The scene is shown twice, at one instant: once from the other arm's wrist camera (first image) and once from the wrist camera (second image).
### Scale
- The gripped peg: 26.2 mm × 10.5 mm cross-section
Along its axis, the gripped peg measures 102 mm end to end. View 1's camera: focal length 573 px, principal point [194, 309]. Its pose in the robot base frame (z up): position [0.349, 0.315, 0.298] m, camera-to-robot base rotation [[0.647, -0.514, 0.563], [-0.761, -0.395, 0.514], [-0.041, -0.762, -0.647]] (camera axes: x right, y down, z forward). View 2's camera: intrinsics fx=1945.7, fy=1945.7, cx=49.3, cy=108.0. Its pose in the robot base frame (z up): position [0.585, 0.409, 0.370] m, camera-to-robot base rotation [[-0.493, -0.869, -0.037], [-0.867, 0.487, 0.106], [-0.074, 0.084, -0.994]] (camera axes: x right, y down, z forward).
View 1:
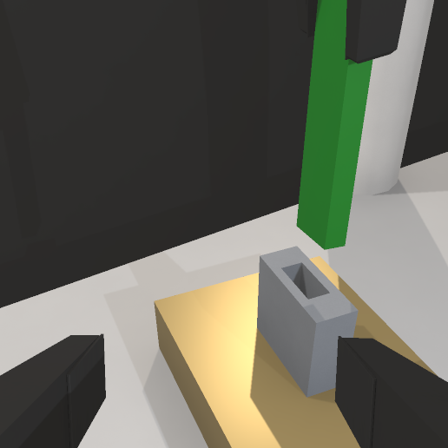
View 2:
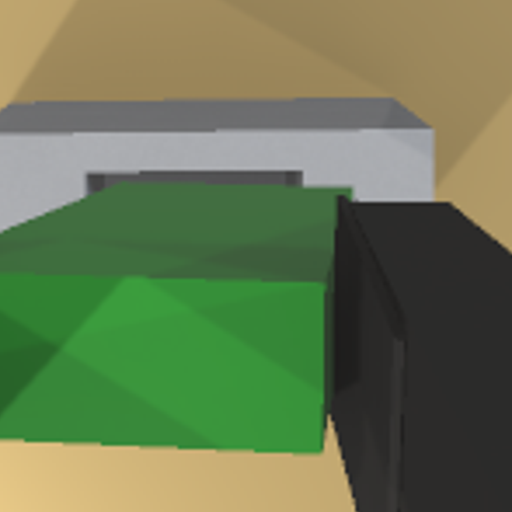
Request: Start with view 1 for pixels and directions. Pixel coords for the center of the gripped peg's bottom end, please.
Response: [319, 235]
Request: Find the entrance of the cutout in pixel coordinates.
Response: [304, 280]
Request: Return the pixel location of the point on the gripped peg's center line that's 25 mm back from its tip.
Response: [326, 184]
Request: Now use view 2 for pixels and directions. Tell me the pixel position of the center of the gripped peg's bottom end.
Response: [235, 230]
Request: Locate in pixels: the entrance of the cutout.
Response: [194, 217]
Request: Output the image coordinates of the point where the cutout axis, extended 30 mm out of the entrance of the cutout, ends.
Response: [194, 255]
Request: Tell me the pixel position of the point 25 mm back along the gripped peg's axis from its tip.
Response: [216, 250]
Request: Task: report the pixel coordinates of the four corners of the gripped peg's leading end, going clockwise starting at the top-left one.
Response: [122, 181], [352, 187], [351, 280], [120, 273]
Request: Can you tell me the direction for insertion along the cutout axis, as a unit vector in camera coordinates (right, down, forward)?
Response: [0.07, -0.08, 0.99]
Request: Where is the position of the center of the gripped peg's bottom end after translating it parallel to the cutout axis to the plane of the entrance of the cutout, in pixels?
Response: [230, 197]
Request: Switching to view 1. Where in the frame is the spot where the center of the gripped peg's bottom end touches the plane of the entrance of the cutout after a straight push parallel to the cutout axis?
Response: [314, 284]
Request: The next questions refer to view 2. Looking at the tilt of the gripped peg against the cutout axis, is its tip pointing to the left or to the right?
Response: Right
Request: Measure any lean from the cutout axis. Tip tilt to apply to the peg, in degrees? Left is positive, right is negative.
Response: +6°
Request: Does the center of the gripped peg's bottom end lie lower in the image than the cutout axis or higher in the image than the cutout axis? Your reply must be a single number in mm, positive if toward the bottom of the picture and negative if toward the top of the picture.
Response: -3
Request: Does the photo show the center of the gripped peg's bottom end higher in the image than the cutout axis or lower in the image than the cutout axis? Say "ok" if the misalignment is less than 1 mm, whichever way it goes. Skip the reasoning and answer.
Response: Higher
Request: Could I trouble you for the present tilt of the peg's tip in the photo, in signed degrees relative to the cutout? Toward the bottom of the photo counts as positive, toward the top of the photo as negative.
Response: +4°
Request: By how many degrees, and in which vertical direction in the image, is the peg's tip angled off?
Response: 4° down
